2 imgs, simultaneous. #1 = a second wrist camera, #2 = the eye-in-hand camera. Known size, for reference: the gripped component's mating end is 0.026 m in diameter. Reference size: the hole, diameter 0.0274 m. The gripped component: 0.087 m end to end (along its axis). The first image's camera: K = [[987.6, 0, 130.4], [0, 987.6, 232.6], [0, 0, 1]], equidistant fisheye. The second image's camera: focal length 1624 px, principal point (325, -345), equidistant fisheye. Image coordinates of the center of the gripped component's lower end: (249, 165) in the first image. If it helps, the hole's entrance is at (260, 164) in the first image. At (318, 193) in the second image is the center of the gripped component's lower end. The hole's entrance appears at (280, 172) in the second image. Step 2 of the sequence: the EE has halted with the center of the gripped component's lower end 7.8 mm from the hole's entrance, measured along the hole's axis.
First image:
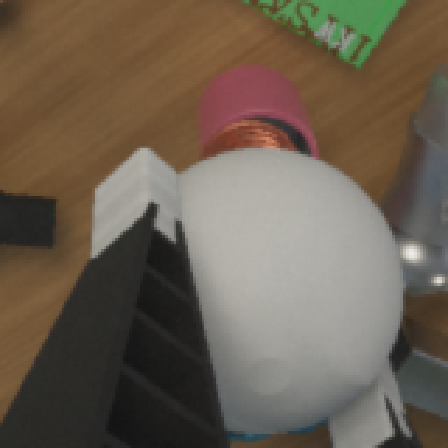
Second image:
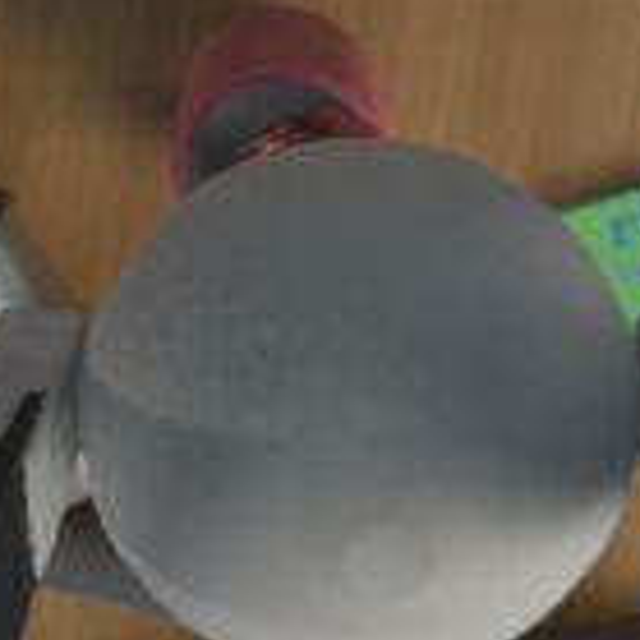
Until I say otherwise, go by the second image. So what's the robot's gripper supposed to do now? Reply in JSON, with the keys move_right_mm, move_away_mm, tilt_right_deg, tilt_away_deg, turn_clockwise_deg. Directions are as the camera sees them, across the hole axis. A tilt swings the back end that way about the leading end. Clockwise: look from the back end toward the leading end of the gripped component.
{"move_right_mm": -5.2, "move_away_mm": -0.1, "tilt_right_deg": -3, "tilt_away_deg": 0, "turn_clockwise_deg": 0}
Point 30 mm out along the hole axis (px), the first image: (271, 222)
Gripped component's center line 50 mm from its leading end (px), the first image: (259, 267)
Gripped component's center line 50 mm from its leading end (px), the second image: (351, 367)
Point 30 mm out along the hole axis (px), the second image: (280, 261)
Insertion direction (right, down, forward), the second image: [-0.02, -0.06, 1.00]
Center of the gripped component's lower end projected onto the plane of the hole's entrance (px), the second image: (317, 172)
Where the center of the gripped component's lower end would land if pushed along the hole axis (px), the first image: (247, 151)
